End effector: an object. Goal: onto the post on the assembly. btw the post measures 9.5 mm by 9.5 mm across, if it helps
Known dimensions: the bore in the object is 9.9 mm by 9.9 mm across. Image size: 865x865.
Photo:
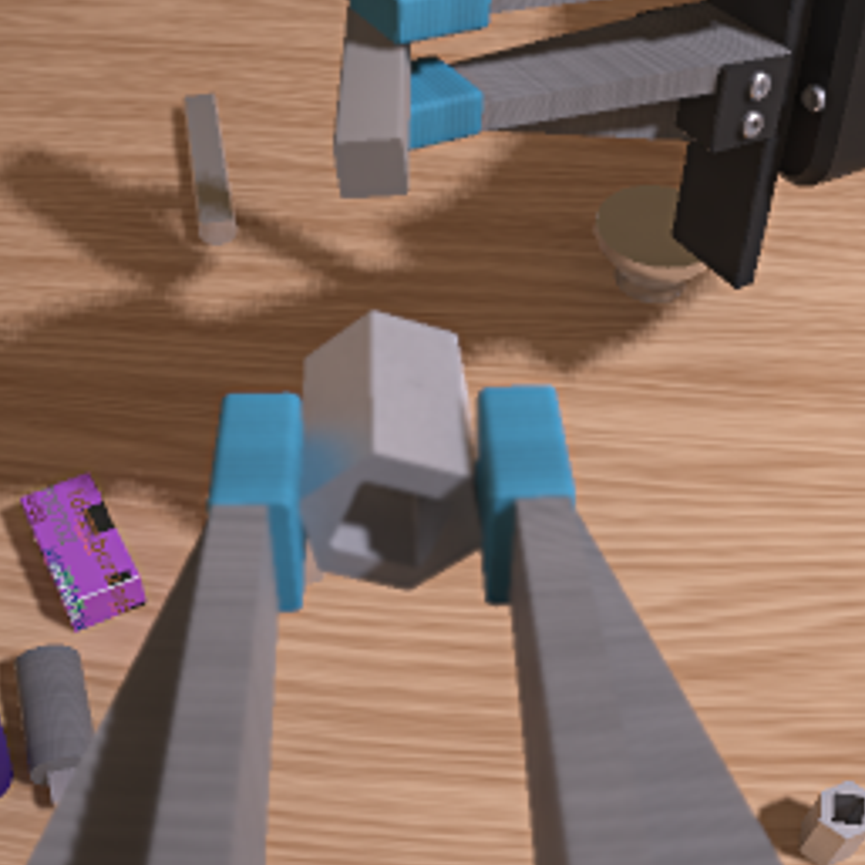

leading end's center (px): (388, 378)
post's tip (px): (370, 169)
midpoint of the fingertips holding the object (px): (390, 447)
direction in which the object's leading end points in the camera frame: [0.01, -0.50, 0.86]
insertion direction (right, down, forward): [0.05, -0.61, 0.79]

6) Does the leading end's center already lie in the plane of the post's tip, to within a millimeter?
no
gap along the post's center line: 38.2 mm

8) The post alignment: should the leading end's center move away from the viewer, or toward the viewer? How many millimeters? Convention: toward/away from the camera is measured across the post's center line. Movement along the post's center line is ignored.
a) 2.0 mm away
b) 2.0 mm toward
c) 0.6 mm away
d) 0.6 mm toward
b

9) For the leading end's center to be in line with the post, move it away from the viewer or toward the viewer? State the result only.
toward

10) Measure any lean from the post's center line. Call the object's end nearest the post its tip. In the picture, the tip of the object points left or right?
left

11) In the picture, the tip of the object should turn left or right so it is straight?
right

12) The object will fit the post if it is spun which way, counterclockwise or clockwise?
counterclockwise

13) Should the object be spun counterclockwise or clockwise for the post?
Counterclockwise

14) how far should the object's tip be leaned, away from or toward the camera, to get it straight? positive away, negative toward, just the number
-7°

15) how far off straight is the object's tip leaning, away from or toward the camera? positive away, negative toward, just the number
+7°
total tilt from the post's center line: 7°
